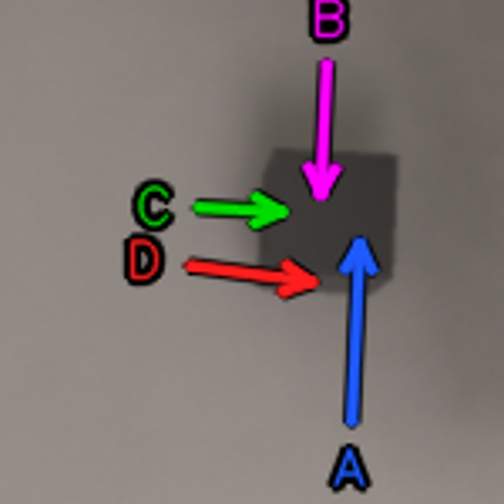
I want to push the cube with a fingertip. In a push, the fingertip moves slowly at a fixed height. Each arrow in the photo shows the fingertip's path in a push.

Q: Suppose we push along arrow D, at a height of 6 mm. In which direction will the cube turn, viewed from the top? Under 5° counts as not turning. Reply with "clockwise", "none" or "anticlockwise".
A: anticlockwise
